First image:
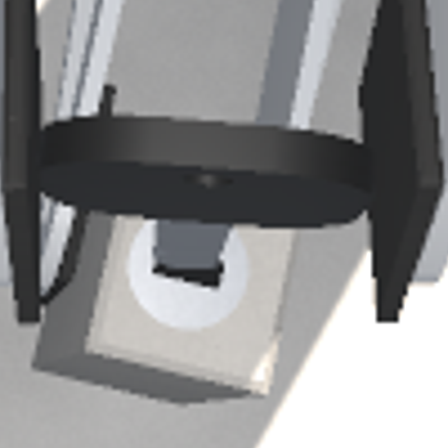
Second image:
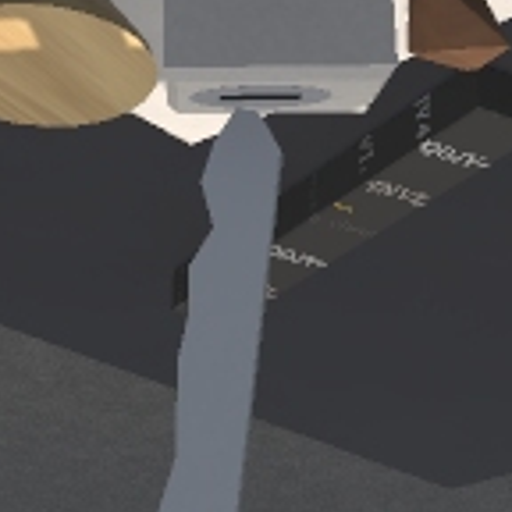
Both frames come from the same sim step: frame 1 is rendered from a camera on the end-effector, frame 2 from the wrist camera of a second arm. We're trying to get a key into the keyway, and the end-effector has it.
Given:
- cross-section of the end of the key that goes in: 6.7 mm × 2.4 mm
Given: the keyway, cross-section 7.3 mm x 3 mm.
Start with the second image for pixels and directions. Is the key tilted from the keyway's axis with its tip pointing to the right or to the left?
right
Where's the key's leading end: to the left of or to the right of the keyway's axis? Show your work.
Tip at (248, 112), keyway at (260, 96)
Gap along the axis ≈ 1.4 mm
Pushed straight in, it lands at (248, 95)
Its miss has a component of 12.3 px to the left
Scale that way ≈ 11.32 px/mm
Offset = 12.3 / 11.32 = 1.1 mm
Final answer: left
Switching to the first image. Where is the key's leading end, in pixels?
(182, 256)
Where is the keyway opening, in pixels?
(188, 267)
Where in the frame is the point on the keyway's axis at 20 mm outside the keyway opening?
(231, 247)
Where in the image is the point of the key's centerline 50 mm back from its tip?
(206, 168)
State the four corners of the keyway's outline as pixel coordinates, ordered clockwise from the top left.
(158, 244), (225, 261), (219, 290), (151, 273)
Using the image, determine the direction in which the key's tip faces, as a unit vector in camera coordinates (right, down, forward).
[-0.01, 0.22, 0.97]
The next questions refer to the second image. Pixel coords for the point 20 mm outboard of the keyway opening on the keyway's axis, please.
(268, 344)
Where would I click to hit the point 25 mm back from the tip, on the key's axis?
(206, 427)
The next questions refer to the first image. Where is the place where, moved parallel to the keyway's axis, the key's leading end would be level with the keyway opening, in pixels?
(179, 258)
